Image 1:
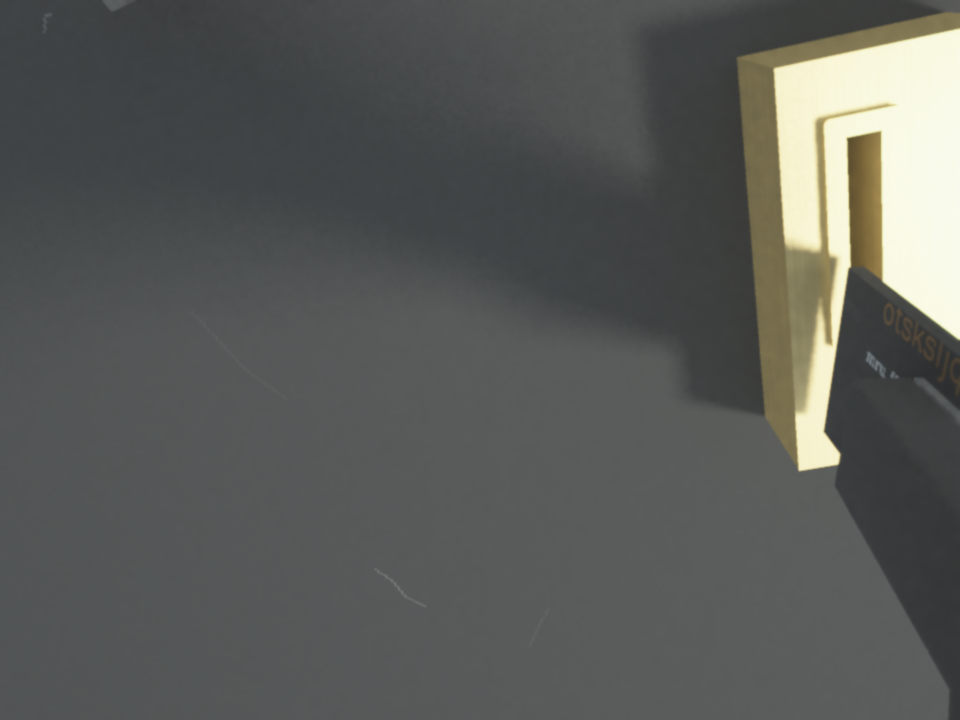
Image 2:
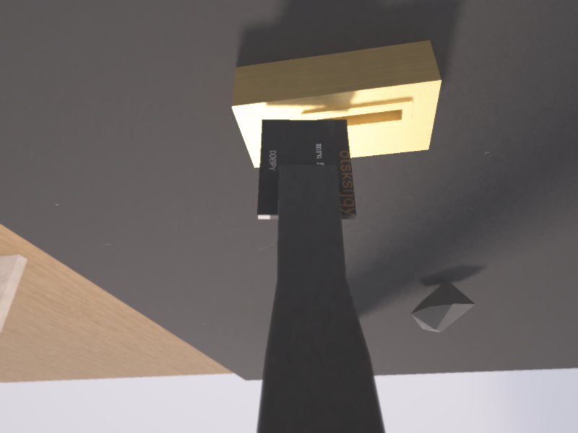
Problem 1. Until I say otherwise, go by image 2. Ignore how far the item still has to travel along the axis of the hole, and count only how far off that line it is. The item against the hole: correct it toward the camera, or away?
away

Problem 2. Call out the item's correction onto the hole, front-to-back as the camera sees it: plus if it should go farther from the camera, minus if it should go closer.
+4.0 mm

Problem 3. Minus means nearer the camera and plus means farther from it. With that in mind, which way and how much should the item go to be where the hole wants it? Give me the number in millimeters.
+4.0 mm

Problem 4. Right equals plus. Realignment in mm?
14.9 mm

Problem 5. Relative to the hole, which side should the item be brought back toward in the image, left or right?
Right

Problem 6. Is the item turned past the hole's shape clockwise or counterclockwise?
clockwise

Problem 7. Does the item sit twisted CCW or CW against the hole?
It sits twisted 10° CW.
